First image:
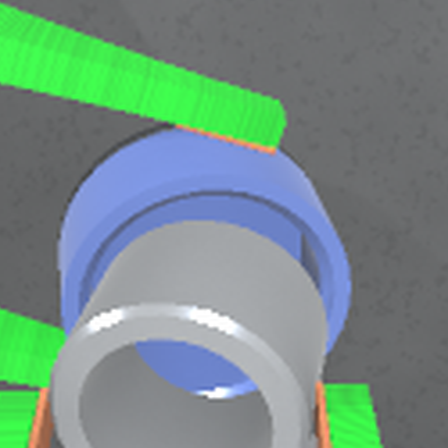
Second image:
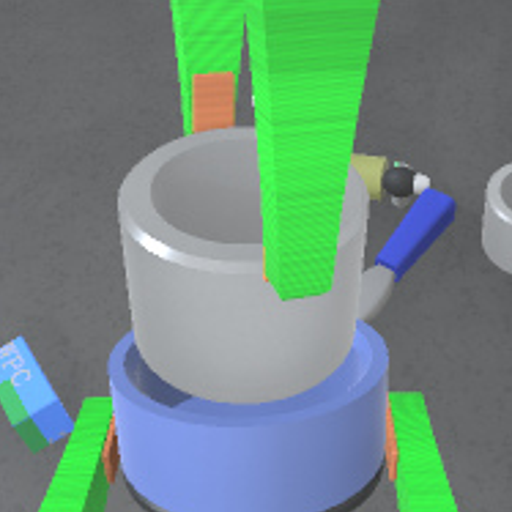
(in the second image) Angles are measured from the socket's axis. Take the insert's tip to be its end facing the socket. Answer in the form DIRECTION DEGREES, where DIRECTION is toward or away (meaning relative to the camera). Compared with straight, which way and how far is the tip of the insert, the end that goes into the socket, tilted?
away 19
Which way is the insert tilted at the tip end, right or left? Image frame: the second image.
Left
